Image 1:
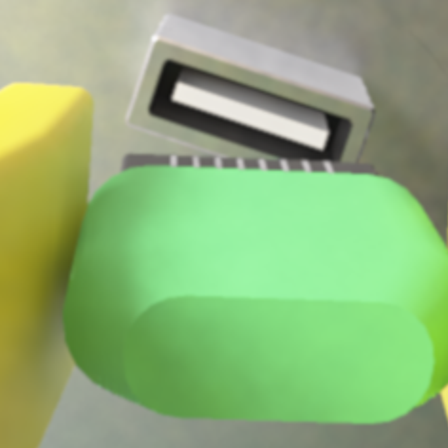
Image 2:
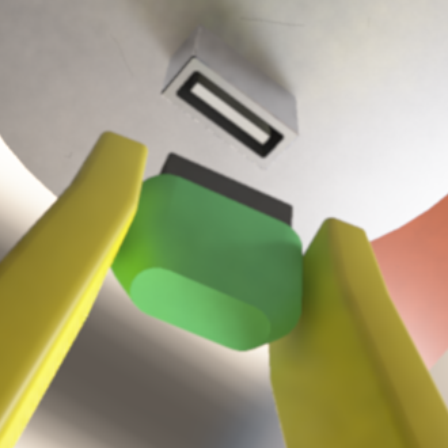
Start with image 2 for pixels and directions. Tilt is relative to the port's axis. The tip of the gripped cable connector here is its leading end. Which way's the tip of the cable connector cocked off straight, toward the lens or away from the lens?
Away
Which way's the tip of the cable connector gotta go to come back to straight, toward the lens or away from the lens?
Toward
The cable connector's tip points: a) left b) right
b
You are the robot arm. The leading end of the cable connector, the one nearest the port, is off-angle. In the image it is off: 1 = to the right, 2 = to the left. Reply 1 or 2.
1
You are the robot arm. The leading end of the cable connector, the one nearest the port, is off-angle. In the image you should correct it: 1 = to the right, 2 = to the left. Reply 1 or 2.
2
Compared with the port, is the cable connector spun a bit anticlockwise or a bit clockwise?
anticlockwise
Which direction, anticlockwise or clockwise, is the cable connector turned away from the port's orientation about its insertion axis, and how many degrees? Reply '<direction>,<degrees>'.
anticlockwise,15
